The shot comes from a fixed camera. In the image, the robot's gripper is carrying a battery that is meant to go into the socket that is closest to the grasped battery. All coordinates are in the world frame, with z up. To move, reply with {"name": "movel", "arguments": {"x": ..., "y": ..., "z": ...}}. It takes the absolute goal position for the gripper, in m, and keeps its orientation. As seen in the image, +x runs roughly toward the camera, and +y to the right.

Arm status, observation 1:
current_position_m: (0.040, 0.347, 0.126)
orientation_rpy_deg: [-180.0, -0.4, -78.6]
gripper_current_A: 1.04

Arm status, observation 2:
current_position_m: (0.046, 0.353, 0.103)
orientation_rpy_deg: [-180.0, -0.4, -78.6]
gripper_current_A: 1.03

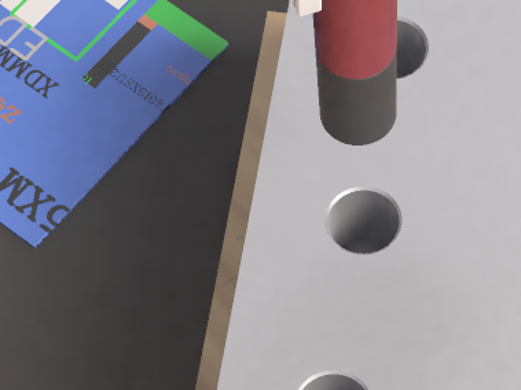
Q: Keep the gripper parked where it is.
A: {"name": "movel", "arguments": {"x": 0.046, "y": 0.353, "z": 0.103}}
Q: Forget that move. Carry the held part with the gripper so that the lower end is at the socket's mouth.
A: {"name": "movel", "arguments": {"x": 0.046, "y": 0.353, "z": 0.073}}
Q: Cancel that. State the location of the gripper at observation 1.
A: (0.040, 0.347, 0.126)
